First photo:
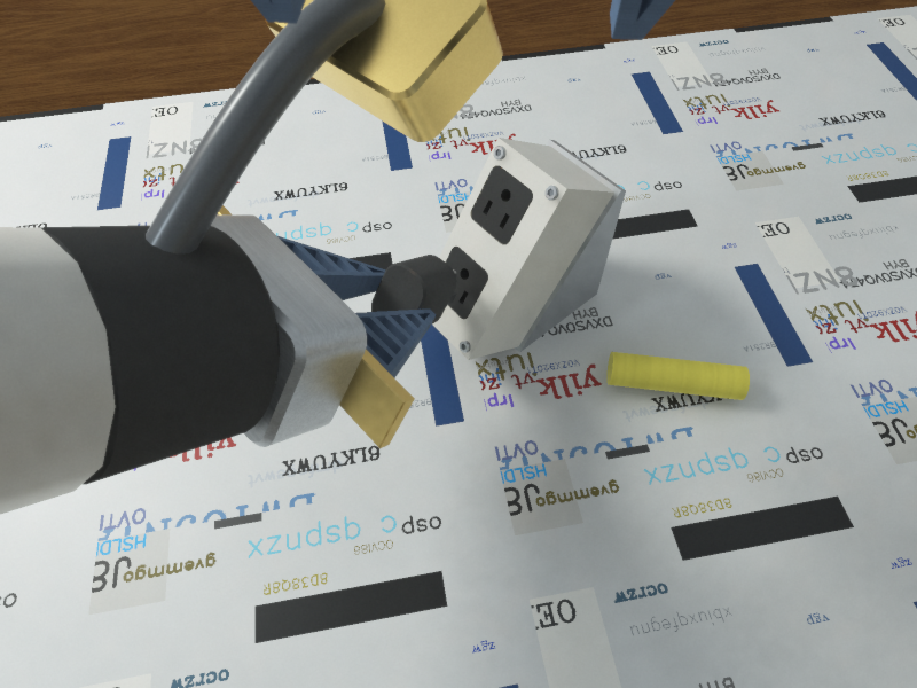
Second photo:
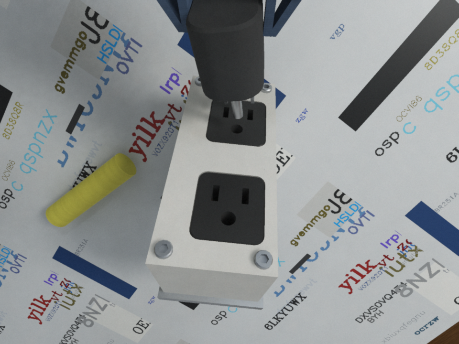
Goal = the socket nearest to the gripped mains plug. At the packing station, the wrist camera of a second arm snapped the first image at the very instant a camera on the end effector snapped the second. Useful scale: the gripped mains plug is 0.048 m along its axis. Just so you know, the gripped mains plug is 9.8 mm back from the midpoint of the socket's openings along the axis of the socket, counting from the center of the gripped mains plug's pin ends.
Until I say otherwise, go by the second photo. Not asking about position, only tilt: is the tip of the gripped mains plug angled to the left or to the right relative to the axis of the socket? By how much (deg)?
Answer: right, 11 degrees

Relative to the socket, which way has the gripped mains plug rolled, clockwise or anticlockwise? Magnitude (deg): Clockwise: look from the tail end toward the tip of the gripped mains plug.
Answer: 0 degrees

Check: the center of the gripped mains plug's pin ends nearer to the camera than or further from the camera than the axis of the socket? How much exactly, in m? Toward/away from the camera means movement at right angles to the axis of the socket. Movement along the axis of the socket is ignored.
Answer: nearer, 0.0009 m
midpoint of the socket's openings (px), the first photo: (459, 282)
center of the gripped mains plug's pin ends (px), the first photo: (449, 282)
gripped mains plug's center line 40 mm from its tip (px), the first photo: (406, 297)
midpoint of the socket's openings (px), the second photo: (237, 120)
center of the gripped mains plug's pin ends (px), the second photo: (239, 107)
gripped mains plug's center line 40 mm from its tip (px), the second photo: (227, 24)
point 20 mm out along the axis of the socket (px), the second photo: (241, 88)
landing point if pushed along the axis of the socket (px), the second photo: (237, 121)
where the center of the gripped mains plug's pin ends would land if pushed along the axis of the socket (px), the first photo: (460, 281)

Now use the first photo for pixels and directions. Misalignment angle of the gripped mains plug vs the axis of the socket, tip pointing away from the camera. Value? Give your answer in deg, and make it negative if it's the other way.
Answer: 8

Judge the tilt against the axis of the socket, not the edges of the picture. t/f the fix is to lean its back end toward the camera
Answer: false
